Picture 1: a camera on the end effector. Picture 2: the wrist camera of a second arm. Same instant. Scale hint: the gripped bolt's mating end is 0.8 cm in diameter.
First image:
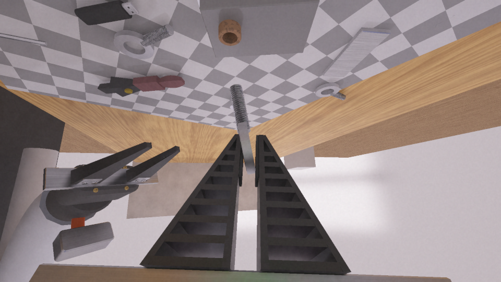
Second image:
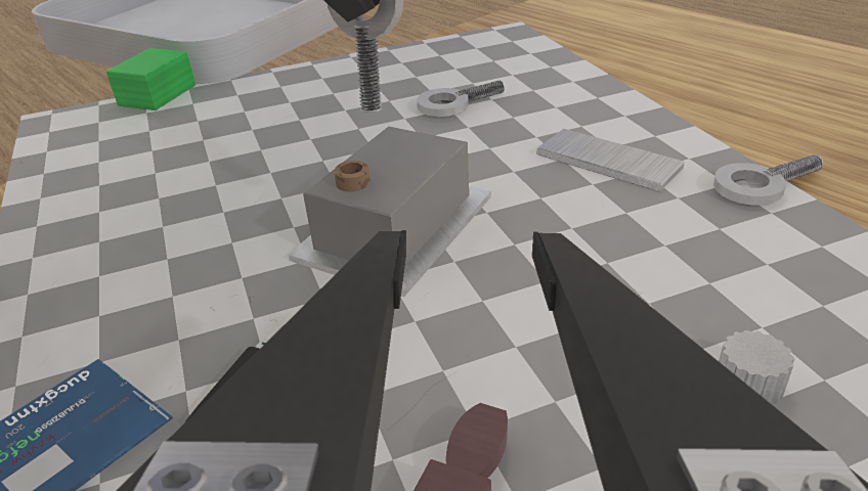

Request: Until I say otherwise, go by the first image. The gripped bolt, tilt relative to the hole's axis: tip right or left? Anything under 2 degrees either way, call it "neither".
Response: Left
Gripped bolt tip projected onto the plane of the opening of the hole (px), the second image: (378, 171)
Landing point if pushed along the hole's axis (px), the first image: (235, 51)
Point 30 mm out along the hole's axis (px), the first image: (230, 83)
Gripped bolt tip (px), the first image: (235, 87)
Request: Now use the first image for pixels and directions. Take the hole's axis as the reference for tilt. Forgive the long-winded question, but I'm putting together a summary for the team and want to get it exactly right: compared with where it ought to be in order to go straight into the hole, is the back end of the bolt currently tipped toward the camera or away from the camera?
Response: Toward
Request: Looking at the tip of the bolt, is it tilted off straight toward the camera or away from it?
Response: Away
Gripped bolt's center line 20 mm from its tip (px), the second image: (367, 54)
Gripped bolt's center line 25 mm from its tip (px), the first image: (242, 124)
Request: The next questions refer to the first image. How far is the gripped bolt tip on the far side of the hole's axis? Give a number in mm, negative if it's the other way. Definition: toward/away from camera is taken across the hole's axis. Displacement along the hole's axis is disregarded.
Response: 11
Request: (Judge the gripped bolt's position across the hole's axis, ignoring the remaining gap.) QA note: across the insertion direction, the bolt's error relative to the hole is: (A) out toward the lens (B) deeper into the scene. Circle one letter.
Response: B
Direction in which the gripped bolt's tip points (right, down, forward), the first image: [-0.18, -0.94, 0.29]
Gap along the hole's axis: 26 mm
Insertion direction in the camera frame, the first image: [-0.03, -0.97, 0.24]
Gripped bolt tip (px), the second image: (371, 109)
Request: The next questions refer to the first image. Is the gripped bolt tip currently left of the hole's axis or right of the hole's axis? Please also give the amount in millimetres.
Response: 3 mm right
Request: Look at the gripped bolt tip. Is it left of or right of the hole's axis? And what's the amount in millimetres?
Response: 3 mm right
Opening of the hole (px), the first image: (229, 38)
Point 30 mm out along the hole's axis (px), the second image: (341, 97)
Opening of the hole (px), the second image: (351, 168)
